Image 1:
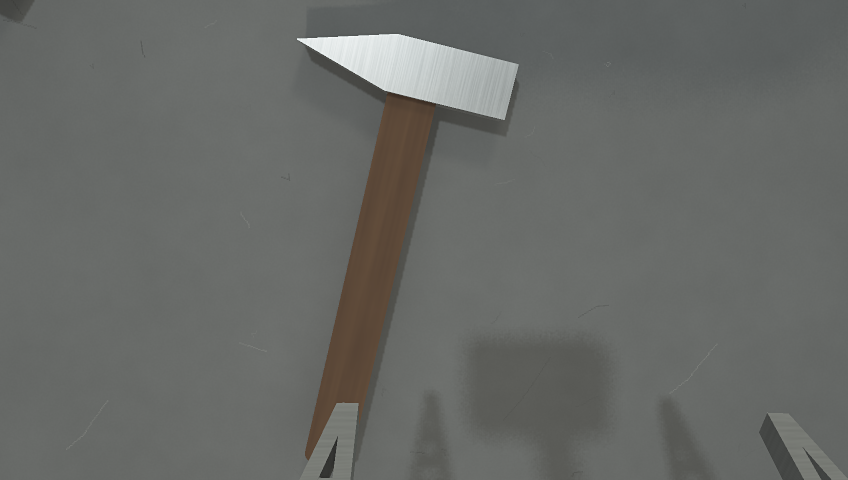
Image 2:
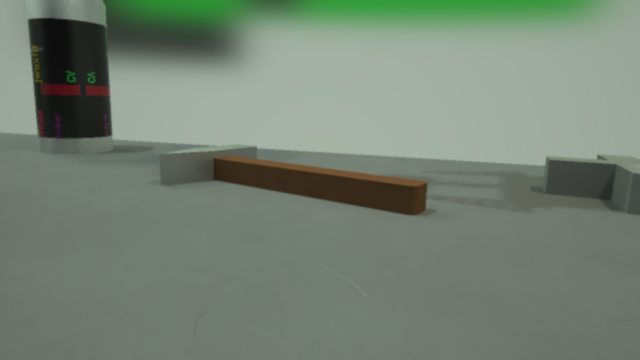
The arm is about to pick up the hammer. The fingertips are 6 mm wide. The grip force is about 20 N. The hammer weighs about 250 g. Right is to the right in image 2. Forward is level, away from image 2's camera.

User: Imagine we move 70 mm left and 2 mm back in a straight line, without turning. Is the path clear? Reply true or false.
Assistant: true
